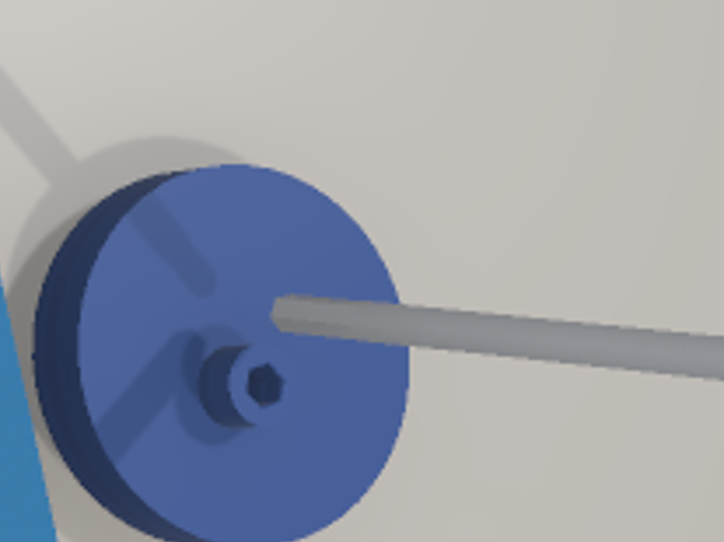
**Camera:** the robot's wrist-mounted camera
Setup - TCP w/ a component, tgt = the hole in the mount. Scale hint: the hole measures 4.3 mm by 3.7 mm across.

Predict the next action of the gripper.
Tilt the component's tail end 8 degrees toward the top of the picture and 4 degrees nearer to the camera, pivoting on its tip. Turn it 3 degrees anticlockwise, as seen from its tail end. Shift the component 6.8 mm toward the bottom of the picture. Then push it straight in.
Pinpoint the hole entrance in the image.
(265, 385)
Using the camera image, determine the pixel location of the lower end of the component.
(284, 312)
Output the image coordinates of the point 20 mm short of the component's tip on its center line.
(445, 329)
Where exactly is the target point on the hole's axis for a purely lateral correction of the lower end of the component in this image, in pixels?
(289, 383)
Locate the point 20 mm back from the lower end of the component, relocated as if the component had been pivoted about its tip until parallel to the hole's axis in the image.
(431, 299)
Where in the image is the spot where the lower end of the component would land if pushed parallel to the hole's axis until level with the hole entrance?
(260, 314)
